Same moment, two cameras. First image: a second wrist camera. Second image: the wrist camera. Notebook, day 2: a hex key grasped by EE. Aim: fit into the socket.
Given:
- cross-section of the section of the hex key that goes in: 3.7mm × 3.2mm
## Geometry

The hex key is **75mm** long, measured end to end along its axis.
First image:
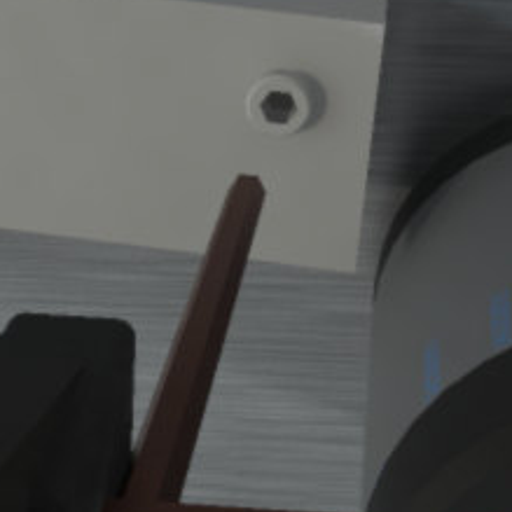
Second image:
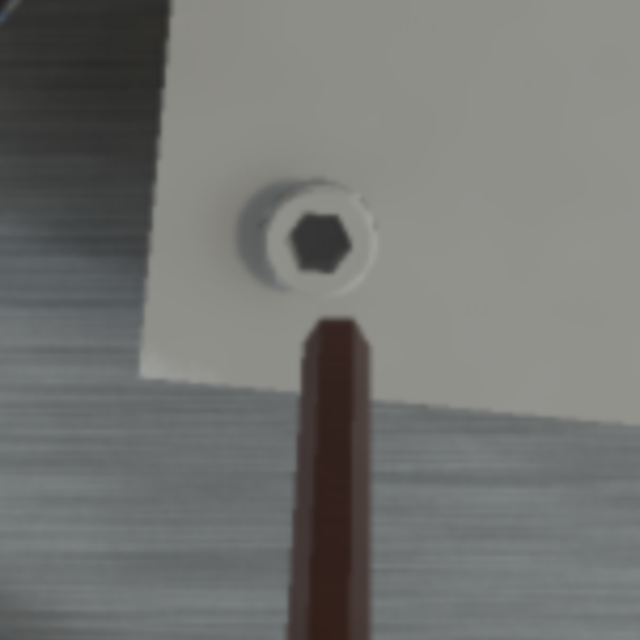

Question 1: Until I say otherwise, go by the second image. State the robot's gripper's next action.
Swing the hex key's rear end 9 degrees up in the image, pivoting on its leading end. Turn it 4 degrees clockwise, as seen from its rear end. Move the hex key 1 mm left and 1 mm up in the image. Then guide it straight in.
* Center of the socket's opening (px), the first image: [278, 107]
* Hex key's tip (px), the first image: [247, 190]
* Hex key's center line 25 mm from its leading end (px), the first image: [222, 269]
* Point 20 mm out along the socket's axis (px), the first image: [262, 179]
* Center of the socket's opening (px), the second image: [318, 243]
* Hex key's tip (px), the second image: [336, 343]
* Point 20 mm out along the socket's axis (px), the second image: [318, 308]
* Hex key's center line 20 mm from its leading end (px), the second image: [332, 490]
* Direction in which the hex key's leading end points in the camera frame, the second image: [0.09, -0.34, 0.93]
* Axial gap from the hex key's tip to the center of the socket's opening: 25 mm
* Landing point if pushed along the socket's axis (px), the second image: [334, 258]
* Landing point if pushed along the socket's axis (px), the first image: [269, 99]

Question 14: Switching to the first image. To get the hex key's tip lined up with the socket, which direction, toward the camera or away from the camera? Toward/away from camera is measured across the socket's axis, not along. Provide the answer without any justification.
Away
